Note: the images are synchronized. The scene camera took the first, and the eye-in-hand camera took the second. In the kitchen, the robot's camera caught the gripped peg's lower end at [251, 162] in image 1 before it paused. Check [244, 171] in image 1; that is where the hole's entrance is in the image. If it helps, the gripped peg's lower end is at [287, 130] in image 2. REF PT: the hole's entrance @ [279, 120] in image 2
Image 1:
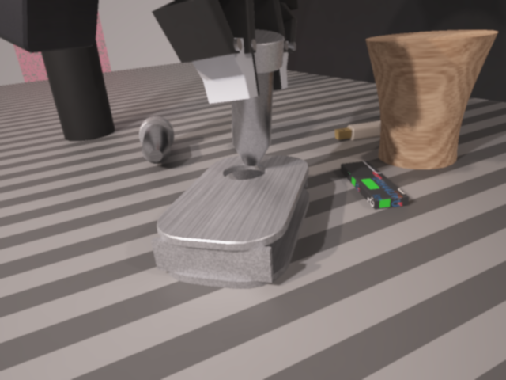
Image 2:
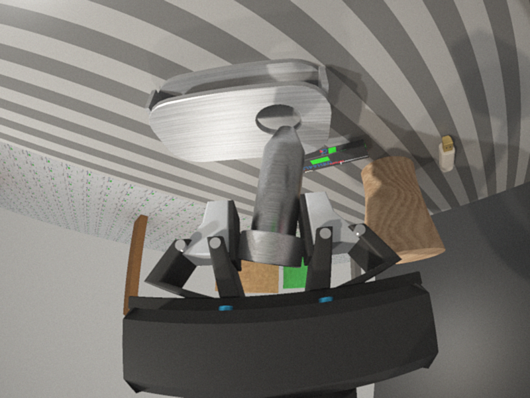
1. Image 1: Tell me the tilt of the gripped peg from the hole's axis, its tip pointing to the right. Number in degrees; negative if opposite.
-5
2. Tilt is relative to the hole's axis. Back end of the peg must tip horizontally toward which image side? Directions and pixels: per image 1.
Left
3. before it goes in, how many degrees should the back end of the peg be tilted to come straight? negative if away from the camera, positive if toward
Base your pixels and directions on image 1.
-10°
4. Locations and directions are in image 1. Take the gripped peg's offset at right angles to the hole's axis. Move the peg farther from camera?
No
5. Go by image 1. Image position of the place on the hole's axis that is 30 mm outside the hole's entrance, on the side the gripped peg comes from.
[239, 119]
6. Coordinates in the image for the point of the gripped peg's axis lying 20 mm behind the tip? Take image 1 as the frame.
[251, 130]
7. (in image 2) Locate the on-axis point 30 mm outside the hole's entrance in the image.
[279, 170]
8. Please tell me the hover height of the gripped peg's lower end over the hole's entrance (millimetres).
4
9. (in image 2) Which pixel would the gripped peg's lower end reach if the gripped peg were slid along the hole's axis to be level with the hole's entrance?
[286, 124]
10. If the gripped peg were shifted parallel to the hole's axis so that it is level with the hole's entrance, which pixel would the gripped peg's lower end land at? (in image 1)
[252, 168]
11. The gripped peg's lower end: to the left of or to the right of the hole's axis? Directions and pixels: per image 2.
Right
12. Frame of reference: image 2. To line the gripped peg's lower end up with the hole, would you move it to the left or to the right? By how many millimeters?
4 mm left
